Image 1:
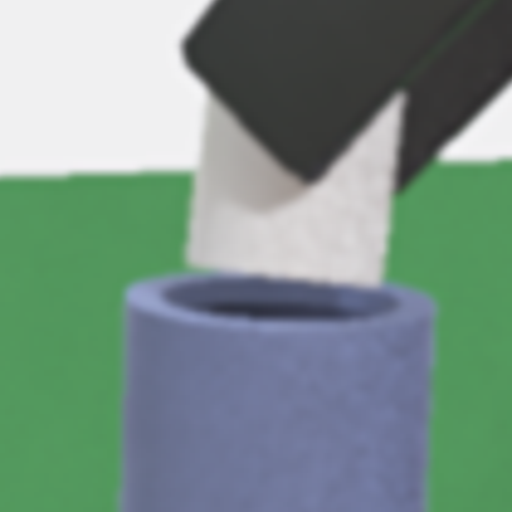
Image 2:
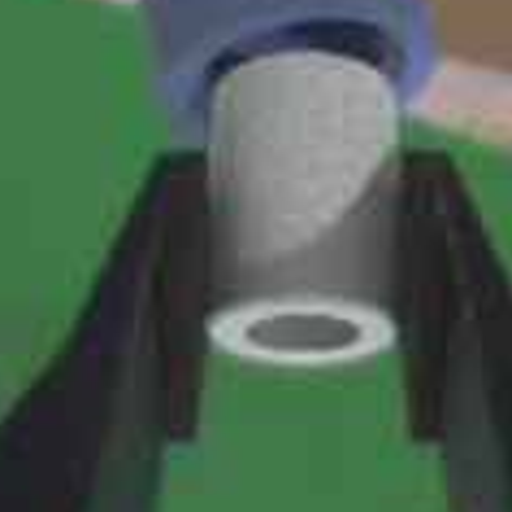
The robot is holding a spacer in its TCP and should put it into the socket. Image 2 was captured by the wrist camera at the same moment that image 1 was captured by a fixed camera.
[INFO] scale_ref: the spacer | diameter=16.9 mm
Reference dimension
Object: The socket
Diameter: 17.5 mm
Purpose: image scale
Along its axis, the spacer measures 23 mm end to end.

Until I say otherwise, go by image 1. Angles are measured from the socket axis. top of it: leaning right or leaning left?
right

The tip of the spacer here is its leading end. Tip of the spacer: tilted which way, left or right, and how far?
4° to the left

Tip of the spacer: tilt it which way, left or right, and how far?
4° to the right

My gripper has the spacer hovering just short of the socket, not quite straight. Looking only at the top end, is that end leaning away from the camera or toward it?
Away from the camera.
